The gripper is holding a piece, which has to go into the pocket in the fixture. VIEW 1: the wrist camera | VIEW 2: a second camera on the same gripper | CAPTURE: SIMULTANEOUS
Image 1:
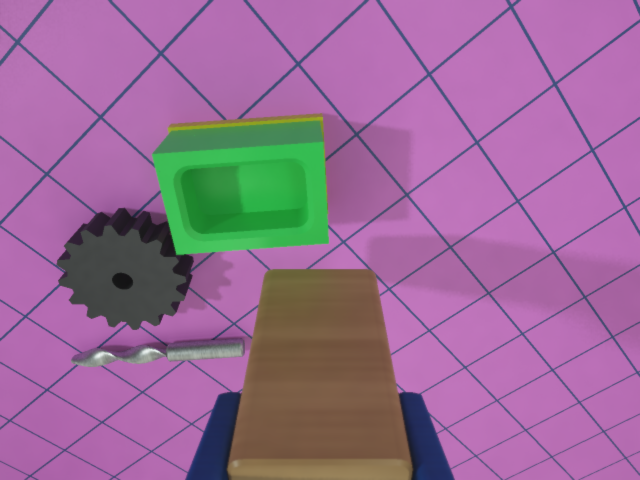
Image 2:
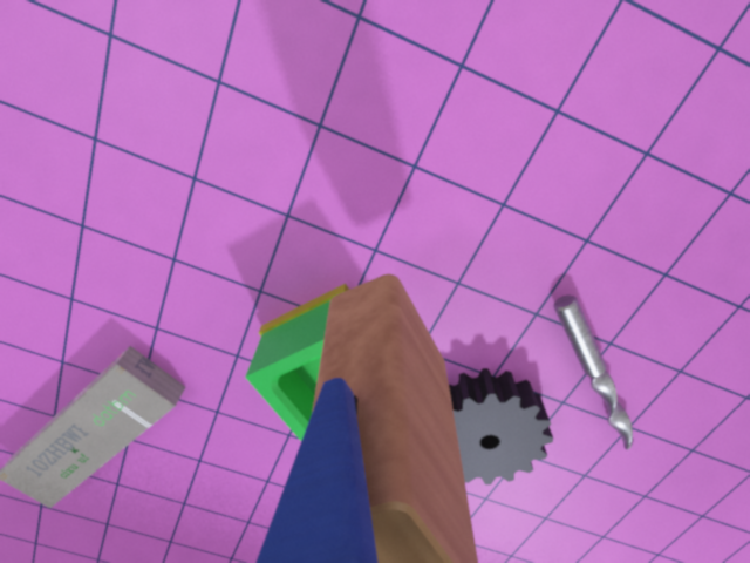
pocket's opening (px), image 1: (245, 201)
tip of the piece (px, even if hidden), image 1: (319, 293)
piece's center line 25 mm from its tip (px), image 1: (319, 338)
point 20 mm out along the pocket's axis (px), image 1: (239, 227)
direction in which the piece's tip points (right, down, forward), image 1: [0.00, -0.49, 0.87]
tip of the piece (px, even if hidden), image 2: (389, 333)
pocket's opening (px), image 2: (332, 410)
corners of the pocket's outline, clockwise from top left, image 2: (271, 382), (330, 355), (390, 435), (334, 458)
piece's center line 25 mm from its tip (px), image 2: (390, 385)
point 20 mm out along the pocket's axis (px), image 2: (326, 451)
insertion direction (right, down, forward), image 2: [0.03, -0.48, 0.88]
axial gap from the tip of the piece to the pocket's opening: 6.4 mm
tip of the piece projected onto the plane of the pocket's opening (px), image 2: (389, 322)
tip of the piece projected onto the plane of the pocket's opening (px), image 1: (319, 284)
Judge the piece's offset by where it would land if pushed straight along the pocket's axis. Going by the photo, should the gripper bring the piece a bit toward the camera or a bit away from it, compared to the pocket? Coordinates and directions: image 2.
A bit away from the camera, 41.5 mm.
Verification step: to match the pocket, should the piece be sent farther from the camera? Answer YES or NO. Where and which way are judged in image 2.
YES
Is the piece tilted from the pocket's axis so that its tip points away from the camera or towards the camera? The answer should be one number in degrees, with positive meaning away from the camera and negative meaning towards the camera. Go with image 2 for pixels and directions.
-2
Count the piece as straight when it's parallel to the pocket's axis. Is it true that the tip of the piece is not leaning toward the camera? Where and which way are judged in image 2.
No
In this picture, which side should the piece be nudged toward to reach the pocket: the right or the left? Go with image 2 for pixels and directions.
It should be nudged toward the left.
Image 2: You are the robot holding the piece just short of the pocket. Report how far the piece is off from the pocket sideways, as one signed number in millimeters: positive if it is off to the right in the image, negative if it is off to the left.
+17.2 mm
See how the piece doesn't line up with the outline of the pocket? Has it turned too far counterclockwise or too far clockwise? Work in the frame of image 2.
clockwise
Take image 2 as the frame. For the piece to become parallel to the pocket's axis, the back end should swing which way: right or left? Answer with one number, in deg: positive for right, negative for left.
-1
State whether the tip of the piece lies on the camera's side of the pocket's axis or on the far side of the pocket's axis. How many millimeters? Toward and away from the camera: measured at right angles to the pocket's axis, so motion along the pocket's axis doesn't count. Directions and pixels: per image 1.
34.3 mm to the far side
